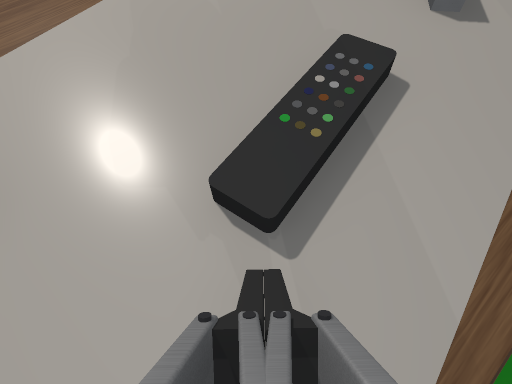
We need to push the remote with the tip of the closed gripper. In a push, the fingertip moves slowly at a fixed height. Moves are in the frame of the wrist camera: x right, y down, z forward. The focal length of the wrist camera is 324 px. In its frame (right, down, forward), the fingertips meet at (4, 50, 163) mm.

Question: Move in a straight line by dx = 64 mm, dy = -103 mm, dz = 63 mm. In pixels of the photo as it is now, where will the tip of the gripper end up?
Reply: (353, 116)

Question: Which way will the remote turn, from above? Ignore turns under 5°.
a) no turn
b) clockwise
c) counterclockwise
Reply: a

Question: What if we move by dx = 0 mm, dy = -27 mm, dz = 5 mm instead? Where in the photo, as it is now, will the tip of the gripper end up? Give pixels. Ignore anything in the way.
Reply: (263, 237)

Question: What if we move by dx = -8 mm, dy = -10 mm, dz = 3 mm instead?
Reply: (248, 271)

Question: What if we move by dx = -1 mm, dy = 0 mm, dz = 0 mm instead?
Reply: (262, 292)

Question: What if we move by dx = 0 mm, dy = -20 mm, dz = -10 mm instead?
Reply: (264, 255)
